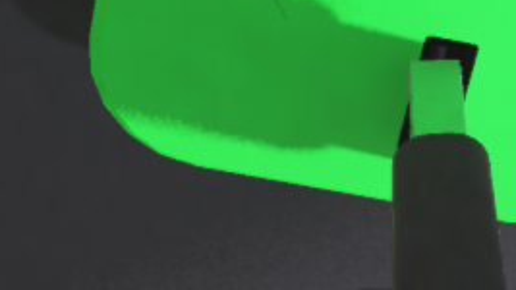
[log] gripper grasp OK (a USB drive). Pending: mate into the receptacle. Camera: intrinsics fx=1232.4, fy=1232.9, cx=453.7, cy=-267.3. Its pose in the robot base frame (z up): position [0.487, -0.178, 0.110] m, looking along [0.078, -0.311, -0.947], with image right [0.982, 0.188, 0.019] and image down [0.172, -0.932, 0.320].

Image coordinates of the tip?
(434,116)
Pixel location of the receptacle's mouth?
(437,98)
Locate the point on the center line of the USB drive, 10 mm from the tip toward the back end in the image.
(439,192)
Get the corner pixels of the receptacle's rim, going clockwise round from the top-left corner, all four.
(425,34), (480,44), (448,159), (395,149)
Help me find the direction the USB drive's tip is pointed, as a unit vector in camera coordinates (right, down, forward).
[-0.06, -0.33, 0.94]
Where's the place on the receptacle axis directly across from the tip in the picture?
(437,106)
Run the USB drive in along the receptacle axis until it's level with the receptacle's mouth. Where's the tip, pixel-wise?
(434,108)
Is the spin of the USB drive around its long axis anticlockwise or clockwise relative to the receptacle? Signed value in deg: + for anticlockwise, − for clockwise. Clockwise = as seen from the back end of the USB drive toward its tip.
13.2
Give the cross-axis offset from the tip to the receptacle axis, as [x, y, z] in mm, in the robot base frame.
[0.1, 1.1, 0.0]
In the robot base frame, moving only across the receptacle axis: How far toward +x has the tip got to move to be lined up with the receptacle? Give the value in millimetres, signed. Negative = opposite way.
0.1
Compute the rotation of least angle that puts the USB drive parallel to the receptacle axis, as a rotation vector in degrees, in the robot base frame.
[0, -2, 0]
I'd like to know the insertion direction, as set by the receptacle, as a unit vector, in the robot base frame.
[0.00, 0.00, -1.00]
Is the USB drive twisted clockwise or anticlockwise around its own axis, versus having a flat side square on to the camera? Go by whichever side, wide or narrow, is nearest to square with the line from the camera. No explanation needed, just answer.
Clockwise
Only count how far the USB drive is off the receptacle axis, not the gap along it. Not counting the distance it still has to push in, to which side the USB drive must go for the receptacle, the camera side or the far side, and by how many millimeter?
To the camera side, 1.0 mm.
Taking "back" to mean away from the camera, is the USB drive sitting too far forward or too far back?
too far back
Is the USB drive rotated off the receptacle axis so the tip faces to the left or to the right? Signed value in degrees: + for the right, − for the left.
-2.2
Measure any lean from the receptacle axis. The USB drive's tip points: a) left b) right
a
